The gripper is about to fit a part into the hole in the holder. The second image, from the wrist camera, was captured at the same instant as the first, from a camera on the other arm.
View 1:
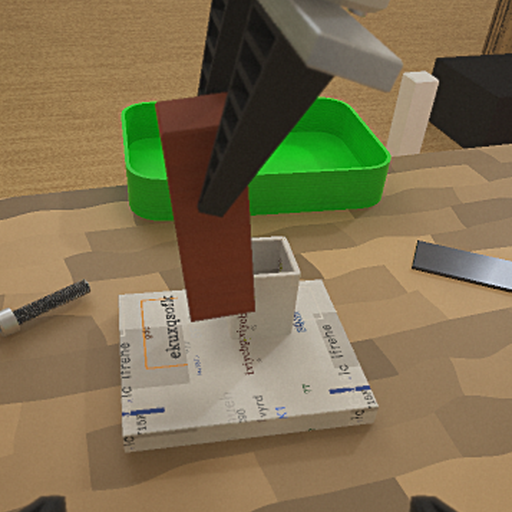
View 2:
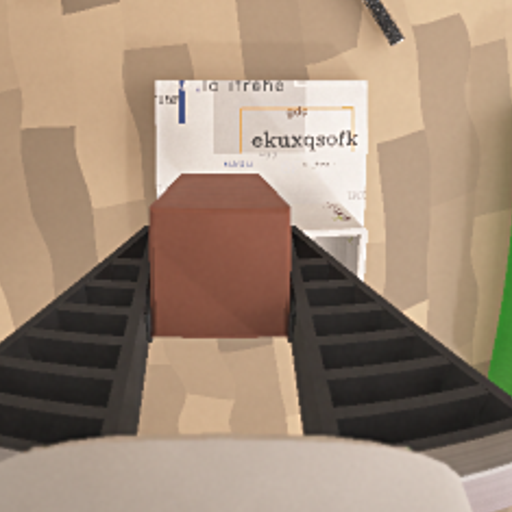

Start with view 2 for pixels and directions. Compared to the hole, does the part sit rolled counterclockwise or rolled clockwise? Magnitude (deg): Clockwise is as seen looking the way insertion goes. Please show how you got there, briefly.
Across its leading end, its midline runs from (184,210) to (255,210)
Matched to the hole, that would run from (184,210) to (255,210)
So it's rolled about 0°
Answer: 0 degrees
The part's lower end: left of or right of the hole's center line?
Left
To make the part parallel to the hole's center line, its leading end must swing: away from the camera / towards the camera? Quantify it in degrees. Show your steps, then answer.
If it were straight, the part would be seen about 15° from end-on
It's seen about 9° from end-on
Its tail end leans 15 - 9 = 6° towards the camera, so its leading end points away from the camera
Answer: Towards, 6 degrees
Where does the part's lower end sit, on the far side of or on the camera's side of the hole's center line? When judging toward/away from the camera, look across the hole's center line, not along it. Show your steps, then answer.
View 2: leading end at (220,210), hole at (324,269)
View 1: leading end at (218,297), hole at (261,256)
Let g be the gap along the axis, d the offset away from view 2's camera, and s the offset to the right in view 2
s ≈ -26.0 mm
In view 2 it looks -31.1 mm out along the axis: 0.43 g + 0.89 d + 0.16 s = -31.1
In view 1 it looks -16.8 mm out along the axis: 0.81 g + 0.32 d + 0.49 s = -16.8
Solving: g = 8.6 mm, d = -34.4 mm
Answer: Camera's side
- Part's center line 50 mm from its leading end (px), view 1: (205,180)
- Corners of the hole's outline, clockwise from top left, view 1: (229,242), (281,239), (294,271), (239,275)
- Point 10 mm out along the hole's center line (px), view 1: (262,237)
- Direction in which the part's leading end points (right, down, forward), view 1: [0.06, 0.73, 0.68]
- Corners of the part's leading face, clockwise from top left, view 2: (184,175), (255,175), (255,244), (184,244)
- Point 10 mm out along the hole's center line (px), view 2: (330,280)
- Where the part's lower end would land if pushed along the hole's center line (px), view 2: (220,203)
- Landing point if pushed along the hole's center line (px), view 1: (218,314)
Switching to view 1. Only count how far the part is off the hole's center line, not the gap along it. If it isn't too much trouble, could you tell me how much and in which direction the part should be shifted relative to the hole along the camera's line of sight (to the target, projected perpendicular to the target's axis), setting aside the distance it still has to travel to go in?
40.0 mm away from the camera
